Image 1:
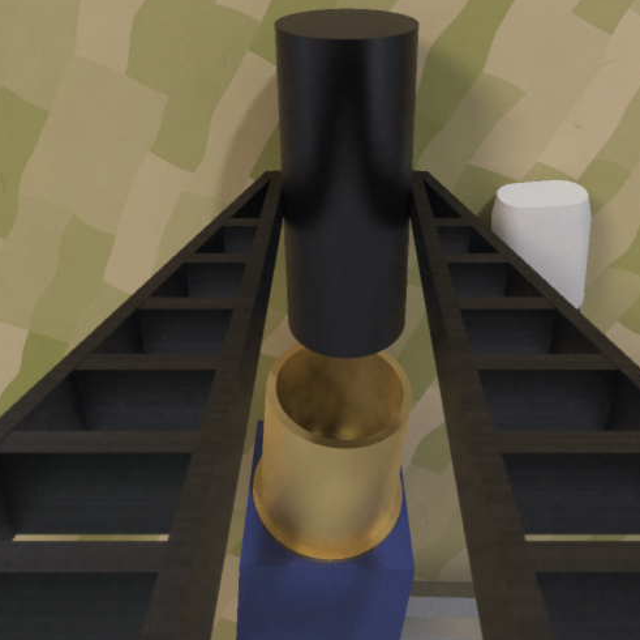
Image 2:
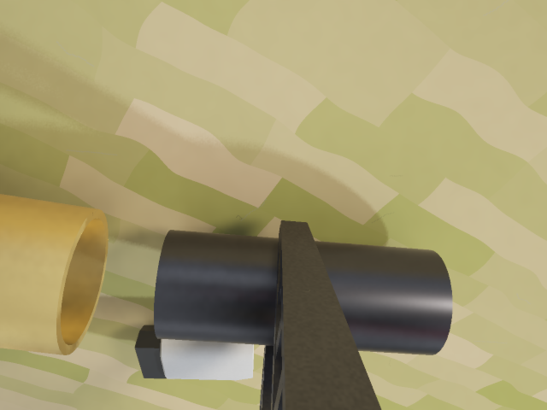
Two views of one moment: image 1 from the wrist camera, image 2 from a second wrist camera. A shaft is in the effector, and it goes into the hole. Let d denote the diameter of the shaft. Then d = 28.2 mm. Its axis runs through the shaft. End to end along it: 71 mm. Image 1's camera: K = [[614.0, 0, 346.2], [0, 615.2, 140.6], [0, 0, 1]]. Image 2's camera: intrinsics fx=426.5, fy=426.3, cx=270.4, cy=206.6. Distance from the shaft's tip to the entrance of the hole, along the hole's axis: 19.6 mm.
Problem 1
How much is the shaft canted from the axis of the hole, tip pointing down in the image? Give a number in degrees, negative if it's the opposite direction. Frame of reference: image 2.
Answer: 4

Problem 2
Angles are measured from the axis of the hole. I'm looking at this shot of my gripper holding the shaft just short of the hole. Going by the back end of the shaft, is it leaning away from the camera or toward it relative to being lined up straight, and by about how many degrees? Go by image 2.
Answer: Toward the camera, 4°

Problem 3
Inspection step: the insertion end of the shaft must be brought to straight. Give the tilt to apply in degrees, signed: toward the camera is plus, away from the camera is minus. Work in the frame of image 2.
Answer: 4°

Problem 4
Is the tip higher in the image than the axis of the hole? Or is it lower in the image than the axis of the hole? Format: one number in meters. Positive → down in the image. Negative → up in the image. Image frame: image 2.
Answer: -0.002

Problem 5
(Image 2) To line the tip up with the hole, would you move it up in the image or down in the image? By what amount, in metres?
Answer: down, 0.002 m

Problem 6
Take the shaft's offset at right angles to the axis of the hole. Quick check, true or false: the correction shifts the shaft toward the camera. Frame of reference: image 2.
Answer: True
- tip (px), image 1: [346, 316]
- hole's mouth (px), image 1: [339, 386]
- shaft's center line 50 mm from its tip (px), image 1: [346, 122]
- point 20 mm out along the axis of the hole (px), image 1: [347, 321]
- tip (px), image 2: [165, 283]
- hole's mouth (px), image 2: [86, 279]
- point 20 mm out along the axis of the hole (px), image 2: [165, 290]
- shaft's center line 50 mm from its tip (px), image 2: [352, 296]
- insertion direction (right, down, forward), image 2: [-0.98, -0.16, -0.12]
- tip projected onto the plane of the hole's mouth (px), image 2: [89, 272]
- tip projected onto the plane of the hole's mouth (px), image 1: [339, 379]
